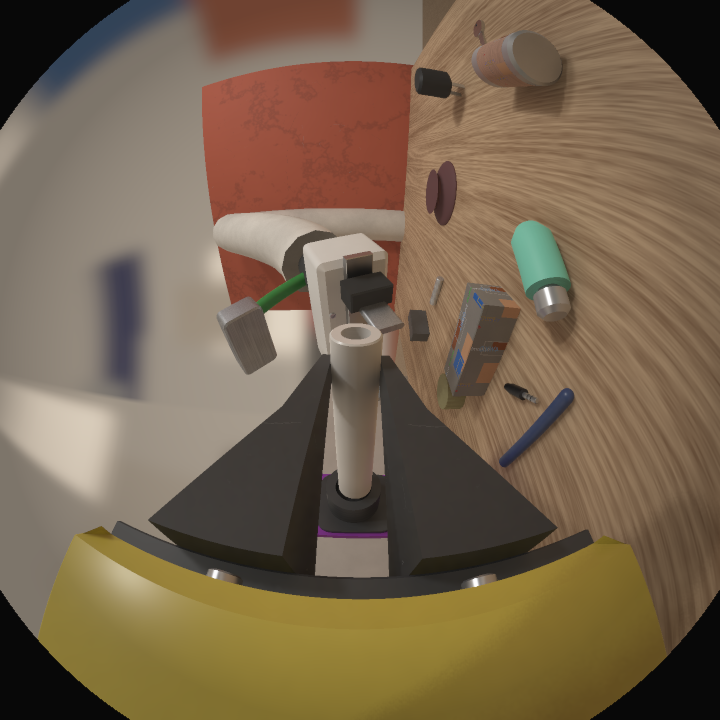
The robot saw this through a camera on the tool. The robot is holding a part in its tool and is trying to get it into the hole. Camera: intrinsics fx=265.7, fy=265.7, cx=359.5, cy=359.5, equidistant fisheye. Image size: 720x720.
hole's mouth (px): (353, 486)
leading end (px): (355, 485)
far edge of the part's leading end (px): (355, 472)
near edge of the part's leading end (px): (354, 498)
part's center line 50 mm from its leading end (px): (355, 427)
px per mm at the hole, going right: 1.7
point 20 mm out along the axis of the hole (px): (353, 467)
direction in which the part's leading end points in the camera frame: [-0.02, 0.86, 0.51]
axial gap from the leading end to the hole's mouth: 1.3 mm
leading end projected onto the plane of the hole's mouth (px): (355, 486)
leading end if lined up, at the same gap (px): (353, 485)

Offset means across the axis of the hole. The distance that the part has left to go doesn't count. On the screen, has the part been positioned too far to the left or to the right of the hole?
It has been positioned too far to the right.

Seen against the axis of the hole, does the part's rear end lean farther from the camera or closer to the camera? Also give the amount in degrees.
0.0°

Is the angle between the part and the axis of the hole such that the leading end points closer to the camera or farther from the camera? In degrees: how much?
0.0°
